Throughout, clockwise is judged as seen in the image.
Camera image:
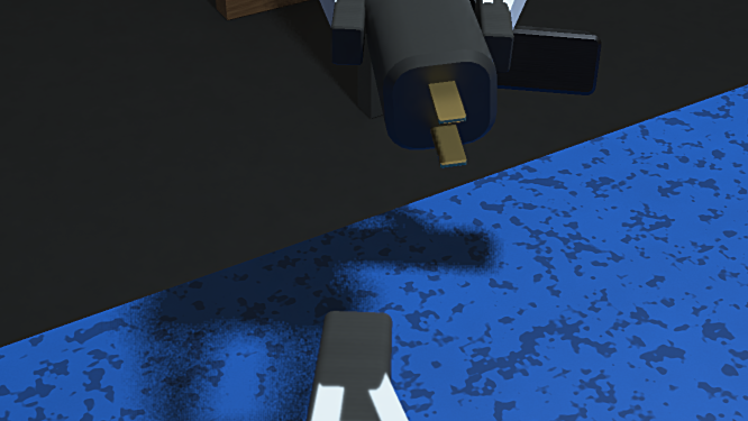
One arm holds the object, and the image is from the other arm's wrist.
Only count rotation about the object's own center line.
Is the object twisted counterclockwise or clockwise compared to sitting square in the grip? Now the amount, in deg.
counterclockwise, 6 degrees
